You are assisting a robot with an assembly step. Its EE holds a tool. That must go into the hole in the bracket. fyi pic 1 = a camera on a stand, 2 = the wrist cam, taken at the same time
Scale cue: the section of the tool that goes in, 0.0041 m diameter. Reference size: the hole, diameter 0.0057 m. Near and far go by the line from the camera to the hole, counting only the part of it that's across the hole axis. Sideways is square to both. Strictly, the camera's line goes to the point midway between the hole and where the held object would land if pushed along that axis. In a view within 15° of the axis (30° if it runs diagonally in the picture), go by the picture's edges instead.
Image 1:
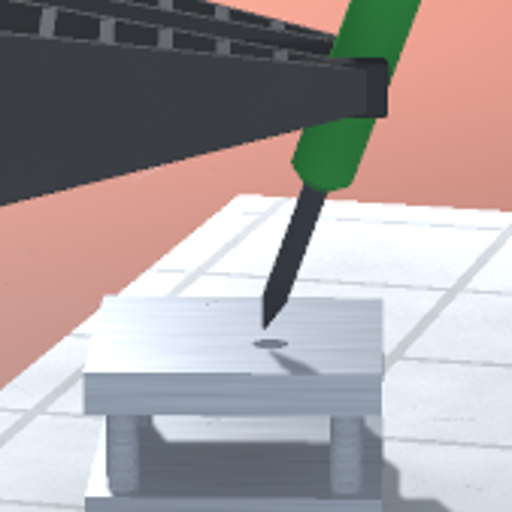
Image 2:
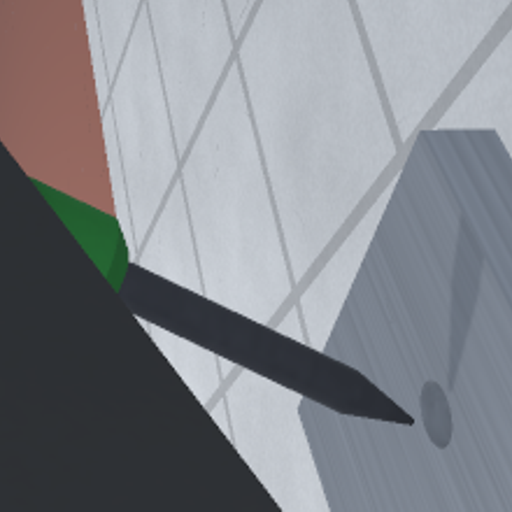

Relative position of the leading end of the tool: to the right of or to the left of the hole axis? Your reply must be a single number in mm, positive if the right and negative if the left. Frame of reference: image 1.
-1
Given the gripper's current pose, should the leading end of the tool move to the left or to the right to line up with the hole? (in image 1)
Right
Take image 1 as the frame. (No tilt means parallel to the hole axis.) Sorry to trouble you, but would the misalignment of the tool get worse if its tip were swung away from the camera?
Yes
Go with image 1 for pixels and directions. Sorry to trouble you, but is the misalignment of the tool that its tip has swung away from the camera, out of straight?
Yes
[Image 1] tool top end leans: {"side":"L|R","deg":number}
{"side":"R","deg":17}
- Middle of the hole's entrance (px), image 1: (270, 343)
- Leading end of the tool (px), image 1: (263, 328)
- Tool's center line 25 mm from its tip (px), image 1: (311, 199)
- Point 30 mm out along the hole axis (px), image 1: (270, 156)
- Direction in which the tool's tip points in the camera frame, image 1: [-0.33, 0.77, 0.55]
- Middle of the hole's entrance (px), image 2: (435, 414)
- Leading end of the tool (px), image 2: (412, 422)
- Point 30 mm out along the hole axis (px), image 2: (96, 417)
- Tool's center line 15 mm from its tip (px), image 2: (255, 346)
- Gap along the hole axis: 3 mm
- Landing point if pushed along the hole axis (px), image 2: (442, 421)
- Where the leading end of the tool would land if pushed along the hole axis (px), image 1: (263, 344)
